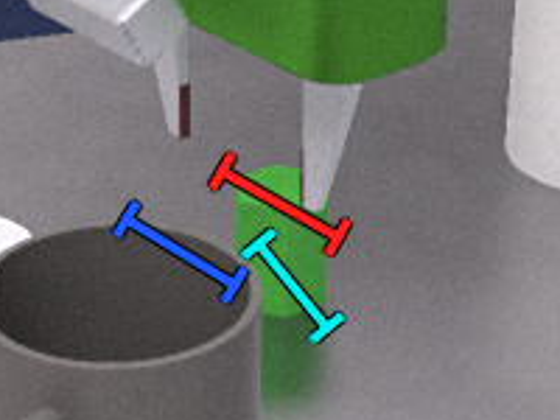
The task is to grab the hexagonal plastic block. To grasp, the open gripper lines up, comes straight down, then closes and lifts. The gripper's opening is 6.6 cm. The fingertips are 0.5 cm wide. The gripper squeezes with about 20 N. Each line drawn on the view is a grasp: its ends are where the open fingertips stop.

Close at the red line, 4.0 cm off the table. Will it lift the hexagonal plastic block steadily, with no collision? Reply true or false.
true
